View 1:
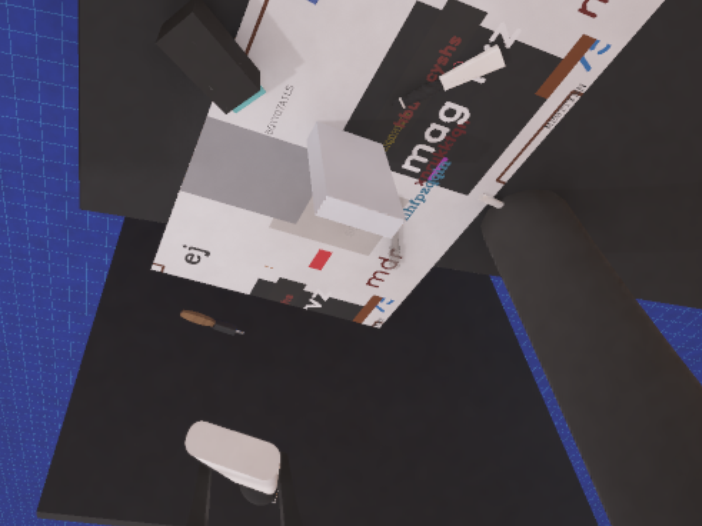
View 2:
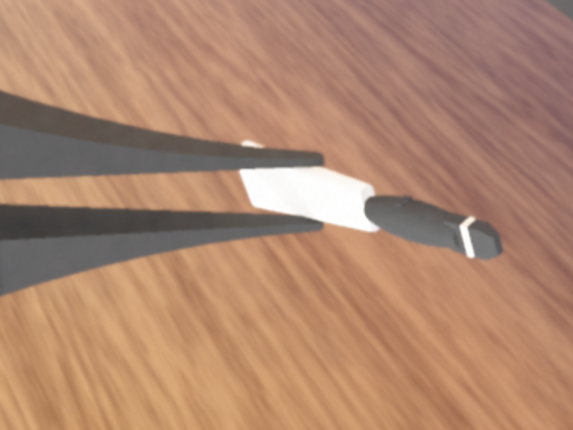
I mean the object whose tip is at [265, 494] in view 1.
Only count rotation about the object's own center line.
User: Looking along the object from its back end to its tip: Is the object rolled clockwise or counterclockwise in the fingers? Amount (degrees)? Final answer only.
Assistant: clockwise, 18°
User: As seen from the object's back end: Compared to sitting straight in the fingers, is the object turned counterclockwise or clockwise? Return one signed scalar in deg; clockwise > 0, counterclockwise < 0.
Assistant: 18
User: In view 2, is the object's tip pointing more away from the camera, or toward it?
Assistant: toward
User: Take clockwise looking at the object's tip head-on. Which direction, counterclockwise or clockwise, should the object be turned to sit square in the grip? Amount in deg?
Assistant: clockwise, 18°
